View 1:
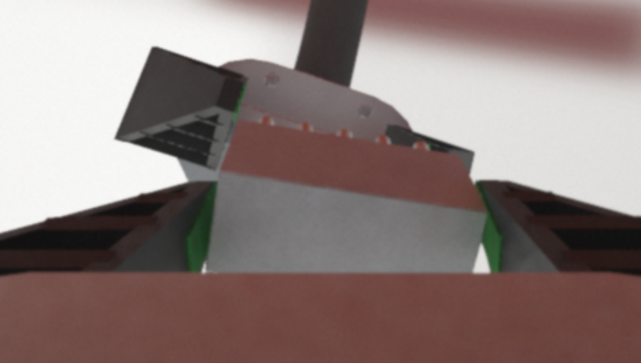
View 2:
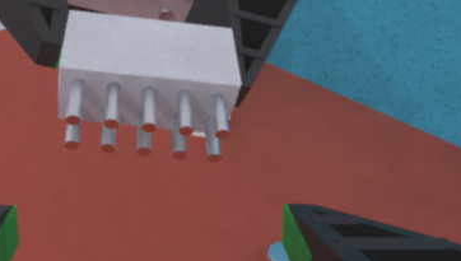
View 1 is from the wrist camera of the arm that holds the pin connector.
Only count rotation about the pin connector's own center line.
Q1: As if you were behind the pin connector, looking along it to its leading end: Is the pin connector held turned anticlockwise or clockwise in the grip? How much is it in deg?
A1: clockwise, 12°

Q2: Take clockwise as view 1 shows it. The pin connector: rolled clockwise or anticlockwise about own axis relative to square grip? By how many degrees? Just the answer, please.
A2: clockwise, 12°

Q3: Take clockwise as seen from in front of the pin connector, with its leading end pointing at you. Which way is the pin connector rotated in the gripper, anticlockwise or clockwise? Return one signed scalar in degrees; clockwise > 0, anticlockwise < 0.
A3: -12
